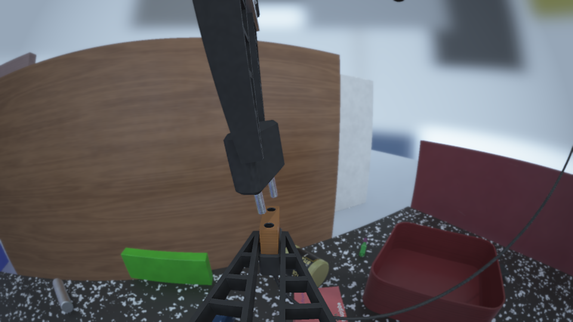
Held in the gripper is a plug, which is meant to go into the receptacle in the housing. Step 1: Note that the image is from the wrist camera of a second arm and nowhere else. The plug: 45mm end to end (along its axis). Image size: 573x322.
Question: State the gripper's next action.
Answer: Swing the plug's rear end 9 degrees to the right and 2 degrees further from the camera, pivoting on its leading end. Twist it 17 degrees anticlockwise, as seen from its rear end. Shift the plug 0.6 mm to the right and 1.9 mm nearer to the camera. Then guide it straight in.
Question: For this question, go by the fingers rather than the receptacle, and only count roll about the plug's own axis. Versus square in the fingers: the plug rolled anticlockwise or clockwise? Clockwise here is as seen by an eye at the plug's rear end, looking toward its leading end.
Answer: clockwise
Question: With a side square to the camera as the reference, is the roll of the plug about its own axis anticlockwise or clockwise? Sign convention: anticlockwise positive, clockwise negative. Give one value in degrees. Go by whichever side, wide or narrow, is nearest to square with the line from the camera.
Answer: -27
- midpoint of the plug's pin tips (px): (268, 204)
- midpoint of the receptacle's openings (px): (270, 216)
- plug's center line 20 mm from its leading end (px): (261, 172)
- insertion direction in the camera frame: [0.00, 0.97, 0.24]
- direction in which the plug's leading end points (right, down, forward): [0.15, 0.95, 0.29]
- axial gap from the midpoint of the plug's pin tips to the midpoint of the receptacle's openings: 7.2 mm
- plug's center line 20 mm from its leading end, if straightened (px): (267, 171)
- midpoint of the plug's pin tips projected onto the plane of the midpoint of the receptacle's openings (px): (269, 215)
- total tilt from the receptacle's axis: 9 degrees
